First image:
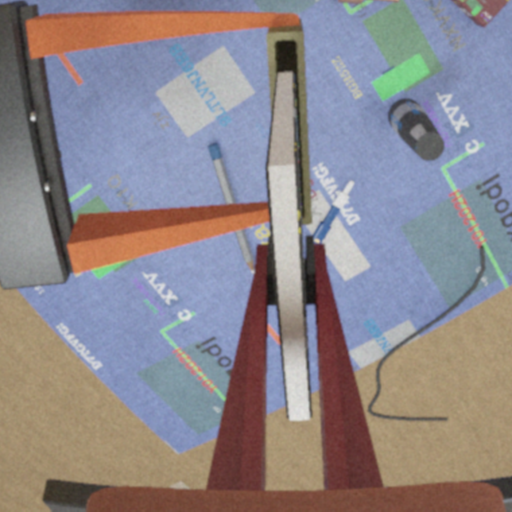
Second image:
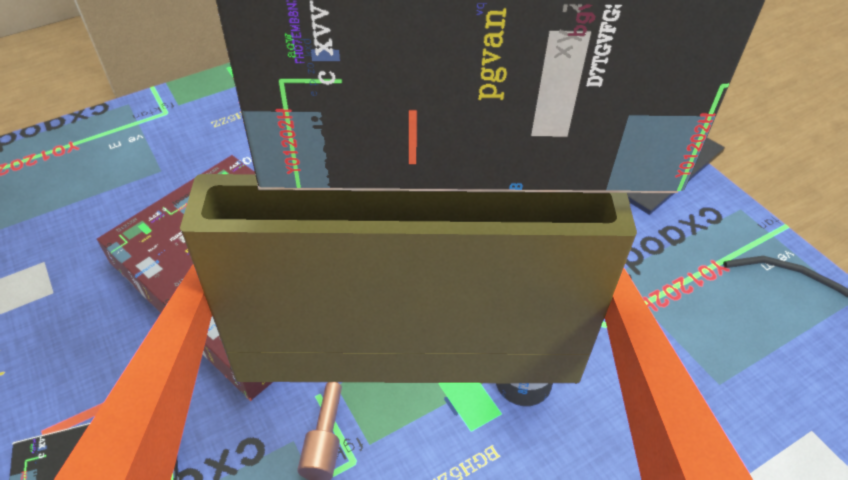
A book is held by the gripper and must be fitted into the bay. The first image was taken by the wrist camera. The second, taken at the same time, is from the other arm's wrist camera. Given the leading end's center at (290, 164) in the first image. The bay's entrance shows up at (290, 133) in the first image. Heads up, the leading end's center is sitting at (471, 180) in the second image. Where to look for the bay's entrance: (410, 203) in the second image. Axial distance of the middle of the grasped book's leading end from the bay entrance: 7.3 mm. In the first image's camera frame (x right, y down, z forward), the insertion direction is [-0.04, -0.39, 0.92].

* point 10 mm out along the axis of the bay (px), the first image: (290, 140)
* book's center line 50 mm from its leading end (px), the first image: (290, 214)
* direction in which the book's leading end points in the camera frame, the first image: [-0.04, -0.38, 0.92]
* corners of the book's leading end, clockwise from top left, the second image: (265, 168), (673, 172), (680, 193), (261, 189)
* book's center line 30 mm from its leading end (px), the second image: (484, 45)
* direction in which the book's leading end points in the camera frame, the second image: [-0.02, 0.65, 0.76]
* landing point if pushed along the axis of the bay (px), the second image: (468, 206)
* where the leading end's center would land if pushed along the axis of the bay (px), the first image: (290, 159)
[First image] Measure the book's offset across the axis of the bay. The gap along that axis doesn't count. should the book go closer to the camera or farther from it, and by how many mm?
closer to the camera, 12 mm
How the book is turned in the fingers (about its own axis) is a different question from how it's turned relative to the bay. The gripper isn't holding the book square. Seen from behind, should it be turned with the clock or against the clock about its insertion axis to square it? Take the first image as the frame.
It should be turned with the clock.
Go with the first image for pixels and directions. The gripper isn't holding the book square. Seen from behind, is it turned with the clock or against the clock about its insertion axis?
It's turned against the clock.
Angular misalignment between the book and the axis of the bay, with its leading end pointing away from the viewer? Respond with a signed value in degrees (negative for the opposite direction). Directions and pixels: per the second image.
0
